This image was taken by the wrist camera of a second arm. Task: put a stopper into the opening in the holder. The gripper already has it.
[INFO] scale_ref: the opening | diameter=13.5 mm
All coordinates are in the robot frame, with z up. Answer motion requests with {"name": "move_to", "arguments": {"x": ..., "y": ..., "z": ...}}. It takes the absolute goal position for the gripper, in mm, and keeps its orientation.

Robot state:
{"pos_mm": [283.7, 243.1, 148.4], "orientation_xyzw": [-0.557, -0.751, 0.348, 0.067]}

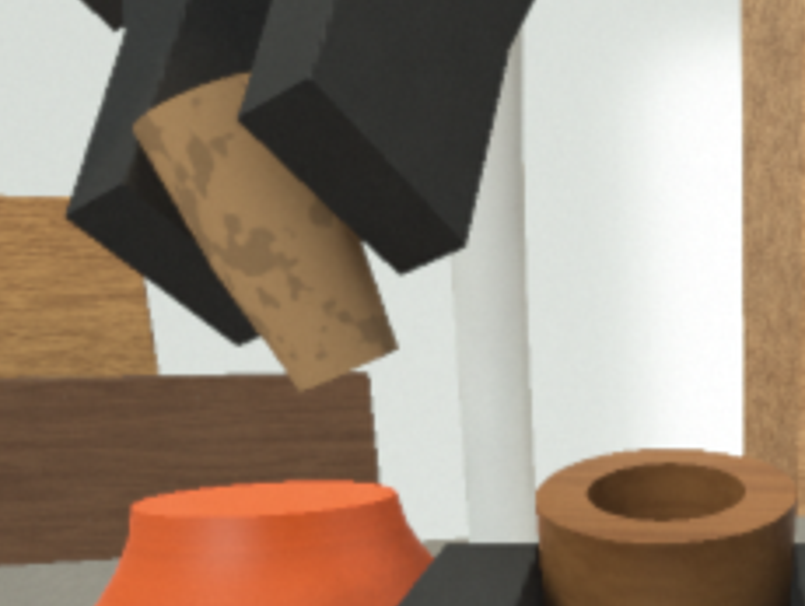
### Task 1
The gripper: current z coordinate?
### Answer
148.4
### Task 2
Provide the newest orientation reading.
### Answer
[-0.557, -0.751, 0.348, 0.067]
